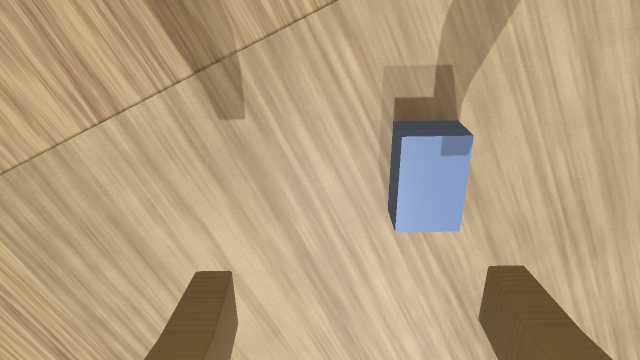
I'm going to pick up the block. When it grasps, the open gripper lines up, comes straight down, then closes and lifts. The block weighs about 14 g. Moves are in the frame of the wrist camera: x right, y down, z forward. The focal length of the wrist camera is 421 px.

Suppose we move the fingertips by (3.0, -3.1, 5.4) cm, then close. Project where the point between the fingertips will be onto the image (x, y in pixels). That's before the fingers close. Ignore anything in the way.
(424, 175)

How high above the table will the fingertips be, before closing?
0.7 cm

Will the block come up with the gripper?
Yes.
